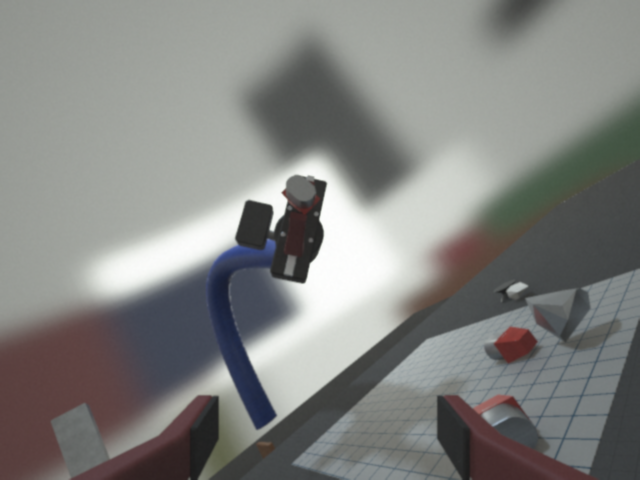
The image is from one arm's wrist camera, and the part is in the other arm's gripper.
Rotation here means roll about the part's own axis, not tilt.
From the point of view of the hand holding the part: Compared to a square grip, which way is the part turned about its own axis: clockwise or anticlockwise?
anticlockwise
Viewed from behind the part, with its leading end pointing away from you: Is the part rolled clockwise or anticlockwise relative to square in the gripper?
anticlockwise
